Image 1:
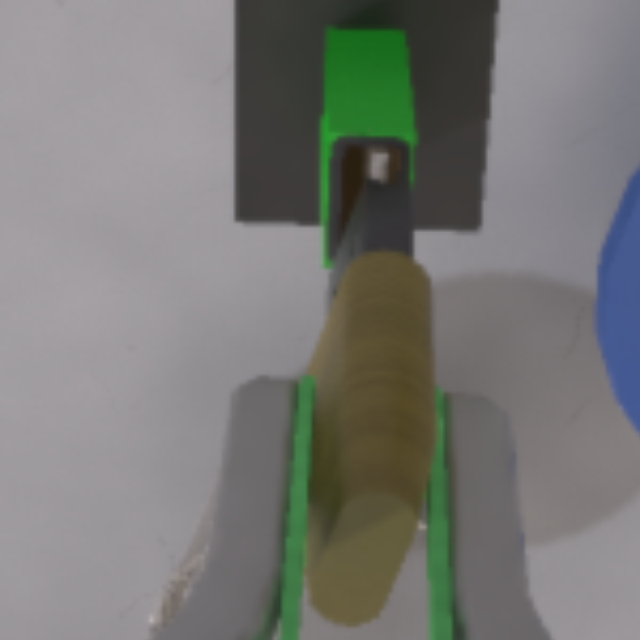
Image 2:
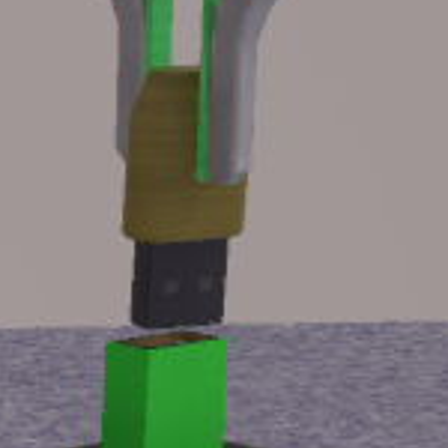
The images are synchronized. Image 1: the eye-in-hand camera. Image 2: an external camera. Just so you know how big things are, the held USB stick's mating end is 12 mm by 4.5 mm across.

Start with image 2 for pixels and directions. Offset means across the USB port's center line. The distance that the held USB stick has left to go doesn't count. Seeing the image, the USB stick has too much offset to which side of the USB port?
The right
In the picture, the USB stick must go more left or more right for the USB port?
More left
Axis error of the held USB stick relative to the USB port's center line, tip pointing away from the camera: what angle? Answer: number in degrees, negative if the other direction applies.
3
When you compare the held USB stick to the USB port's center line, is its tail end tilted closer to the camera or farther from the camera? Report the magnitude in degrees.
closer, 3°
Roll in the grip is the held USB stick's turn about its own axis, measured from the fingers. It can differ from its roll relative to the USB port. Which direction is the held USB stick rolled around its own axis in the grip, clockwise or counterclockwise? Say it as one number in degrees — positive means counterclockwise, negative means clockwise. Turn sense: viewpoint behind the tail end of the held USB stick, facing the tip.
-15
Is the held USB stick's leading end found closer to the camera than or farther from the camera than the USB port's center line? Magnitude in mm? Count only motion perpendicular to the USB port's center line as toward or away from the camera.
farther, 1 mm
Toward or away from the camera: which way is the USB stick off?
Away from the camera
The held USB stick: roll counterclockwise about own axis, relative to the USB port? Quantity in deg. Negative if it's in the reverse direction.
-15
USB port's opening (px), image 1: (368, 203)
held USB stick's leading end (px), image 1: (370, 233)
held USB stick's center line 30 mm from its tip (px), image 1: (363, 512)
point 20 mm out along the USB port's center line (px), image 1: (377, 373)
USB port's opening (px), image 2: (167, 339)
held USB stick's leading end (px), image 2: (176, 323)
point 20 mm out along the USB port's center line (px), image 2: (174, 189)
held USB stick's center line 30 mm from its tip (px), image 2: (192, 99)
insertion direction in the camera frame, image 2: [-0.01, 0.97, 0.24]
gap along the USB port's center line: 2 mm
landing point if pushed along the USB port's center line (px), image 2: (175, 338)
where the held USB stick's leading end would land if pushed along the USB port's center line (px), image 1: (369, 219)
